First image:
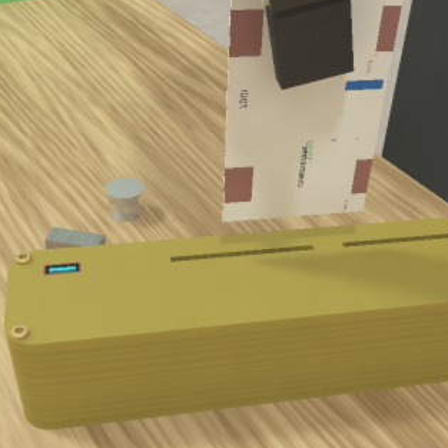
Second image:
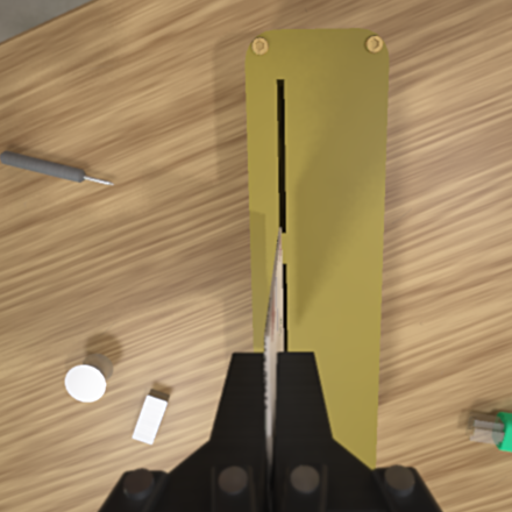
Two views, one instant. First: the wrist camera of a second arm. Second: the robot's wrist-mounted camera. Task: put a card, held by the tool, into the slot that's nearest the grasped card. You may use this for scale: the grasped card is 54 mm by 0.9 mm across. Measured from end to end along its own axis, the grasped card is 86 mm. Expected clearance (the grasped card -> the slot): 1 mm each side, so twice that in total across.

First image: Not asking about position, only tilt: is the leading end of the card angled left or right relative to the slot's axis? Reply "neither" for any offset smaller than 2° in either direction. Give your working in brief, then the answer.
Leading end at (293, 216)
50 mm back along its center line: (308, 91)
If it were straight, that would be at (308, 91)
The difference has a component of 0.0 px right
At about 3.05 px/mm, that's 0.0 / 3.05 = 0.0 mm
Its tail end leans asin(0.0 / 50) = 0° that way
Answer: neither
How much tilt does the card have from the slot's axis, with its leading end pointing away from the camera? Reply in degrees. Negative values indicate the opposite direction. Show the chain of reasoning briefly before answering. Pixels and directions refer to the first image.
Leading end at (293, 216)
50 mm back along its center line: (308, 91)
If it were straight, that would be at (308, 91)
The difference has a component of 0.0 px away from the camera
At about 1.35 px/mm, that's 0.0 / 1.35 = 0.0 mm
Its tail end leans asin(0.0 / 50) = 0° that way
Answer: 0
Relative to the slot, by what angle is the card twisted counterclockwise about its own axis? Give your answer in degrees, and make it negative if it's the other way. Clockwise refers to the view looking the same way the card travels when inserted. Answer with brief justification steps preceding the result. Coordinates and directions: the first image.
Across its leading end, its midline runs from (226, 221) to (359, 211)
Matched to the slot, that would run from (226, 221) to (359, 211)
So it's rolled about 0°
Answer: 0
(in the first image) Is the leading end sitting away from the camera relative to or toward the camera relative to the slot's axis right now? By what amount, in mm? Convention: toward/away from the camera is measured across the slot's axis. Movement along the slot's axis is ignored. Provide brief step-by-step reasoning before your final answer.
The first image: leading end at (293, 216), slot at (243, 253)
The second image: leading end at (281, 301), slot at (284, 331)
Let g be the gap along the axis, d the offset away from the first image's camera, and s the offset to the right in the first image
s ≈ 17.8 mm
In the first image it looks 15.0 mm out along the axis: 0.79 g + 0.62 d - 0.03 s = 15.0
In the second image it looks -1.5 mm across the axis (right is positive): -0.98 d + 0.22 s = -1.5
Solving: g = 15.3 mm, d = 5.5 mm
Answer: 5.5 mm away
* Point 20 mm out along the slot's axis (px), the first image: (246, 210)
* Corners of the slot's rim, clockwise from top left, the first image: (170, 257), (312, 245), (314, 249), (171, 261)
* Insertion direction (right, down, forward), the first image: [-0.04, 0.75, 0.66]
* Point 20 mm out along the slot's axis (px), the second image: (283, 355)
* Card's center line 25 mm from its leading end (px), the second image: (279, 331)
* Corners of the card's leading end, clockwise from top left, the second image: (279, 231), (281, 231), (283, 366), (281, 366)
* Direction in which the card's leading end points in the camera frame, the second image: [0.02, -0.22, 0.98]
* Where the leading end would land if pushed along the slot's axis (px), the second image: (282, 286)
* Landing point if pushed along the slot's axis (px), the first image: (290, 248)
